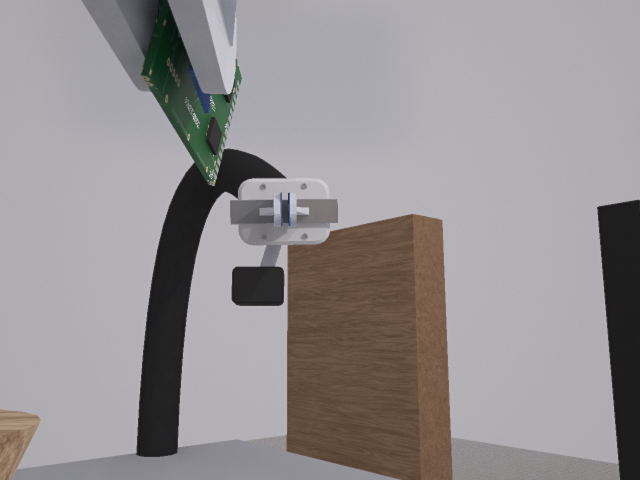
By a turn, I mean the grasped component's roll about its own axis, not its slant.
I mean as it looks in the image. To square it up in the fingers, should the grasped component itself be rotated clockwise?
No

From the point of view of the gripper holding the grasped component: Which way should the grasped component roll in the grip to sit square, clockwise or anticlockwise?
Anticlockwise
